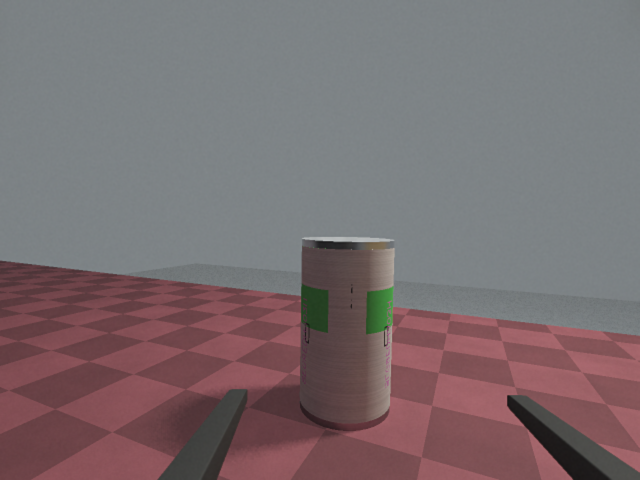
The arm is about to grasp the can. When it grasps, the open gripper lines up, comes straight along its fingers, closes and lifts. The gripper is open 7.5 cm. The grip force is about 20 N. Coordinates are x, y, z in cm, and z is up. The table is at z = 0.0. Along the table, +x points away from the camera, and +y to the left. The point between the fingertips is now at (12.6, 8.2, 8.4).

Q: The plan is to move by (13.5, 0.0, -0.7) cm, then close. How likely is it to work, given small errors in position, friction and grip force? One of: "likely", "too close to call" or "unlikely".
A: too close to call

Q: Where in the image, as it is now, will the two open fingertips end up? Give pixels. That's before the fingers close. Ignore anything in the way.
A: (289, 303) and (397, 305)

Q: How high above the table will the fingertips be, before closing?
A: 7.7 cm
